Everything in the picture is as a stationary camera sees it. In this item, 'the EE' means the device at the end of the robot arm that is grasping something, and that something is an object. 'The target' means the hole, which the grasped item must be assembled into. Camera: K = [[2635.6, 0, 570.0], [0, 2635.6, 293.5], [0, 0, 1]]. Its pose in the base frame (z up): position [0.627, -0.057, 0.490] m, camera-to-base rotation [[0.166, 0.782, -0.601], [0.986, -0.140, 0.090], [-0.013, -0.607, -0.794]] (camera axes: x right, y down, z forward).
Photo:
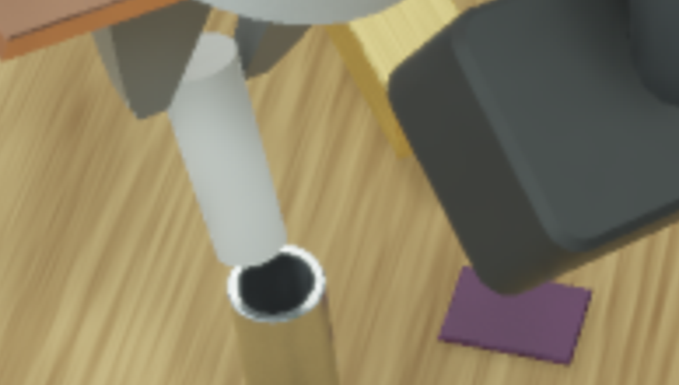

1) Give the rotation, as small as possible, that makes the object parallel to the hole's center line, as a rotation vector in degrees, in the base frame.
[-6, 15, 0]
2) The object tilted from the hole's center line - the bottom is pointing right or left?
Right
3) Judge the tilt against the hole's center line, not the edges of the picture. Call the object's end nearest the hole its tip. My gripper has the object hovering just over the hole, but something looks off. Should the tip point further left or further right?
Further left.
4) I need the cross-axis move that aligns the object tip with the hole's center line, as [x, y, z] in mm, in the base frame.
[2.1, 3.5, 0.0]
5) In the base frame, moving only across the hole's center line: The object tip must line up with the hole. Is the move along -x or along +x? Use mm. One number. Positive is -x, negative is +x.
-2
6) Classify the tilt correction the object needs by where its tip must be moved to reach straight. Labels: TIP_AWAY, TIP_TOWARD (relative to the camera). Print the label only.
TIP_AWAY
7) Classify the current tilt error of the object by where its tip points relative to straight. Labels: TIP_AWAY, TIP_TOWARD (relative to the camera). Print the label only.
TIP_TOWARD
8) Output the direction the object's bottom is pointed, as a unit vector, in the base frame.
[0.26, 0.11, -0.96]
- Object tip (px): (251, 244)
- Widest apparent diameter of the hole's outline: 80 px
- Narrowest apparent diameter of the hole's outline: 63 px
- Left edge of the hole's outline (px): (236, 289)
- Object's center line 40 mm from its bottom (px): (200, 76)
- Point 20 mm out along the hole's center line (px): (265, 218)
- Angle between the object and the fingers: 31 degrees
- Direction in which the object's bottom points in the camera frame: [0.16, 0.77, 0.62]
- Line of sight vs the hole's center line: 38 degrees
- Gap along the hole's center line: 10 mm
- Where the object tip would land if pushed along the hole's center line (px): (257, 276)
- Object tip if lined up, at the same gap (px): (270, 250)
